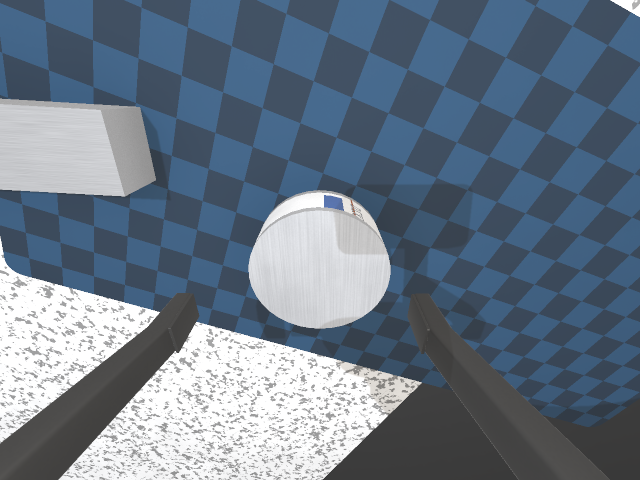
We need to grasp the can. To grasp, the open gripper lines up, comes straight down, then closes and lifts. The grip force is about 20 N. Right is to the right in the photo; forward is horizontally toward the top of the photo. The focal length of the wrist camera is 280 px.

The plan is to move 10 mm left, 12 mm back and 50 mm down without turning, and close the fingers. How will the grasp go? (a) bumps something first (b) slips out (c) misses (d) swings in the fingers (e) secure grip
a

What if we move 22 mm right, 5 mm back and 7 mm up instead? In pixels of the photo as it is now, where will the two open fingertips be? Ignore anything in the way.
(240, 323) and (460, 324)

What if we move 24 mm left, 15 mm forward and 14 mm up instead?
(114, 298) and (362, 299)

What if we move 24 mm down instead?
(214, 274) and (396, 274)

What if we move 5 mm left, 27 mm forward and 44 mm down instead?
(209, 213) and (385, 213)
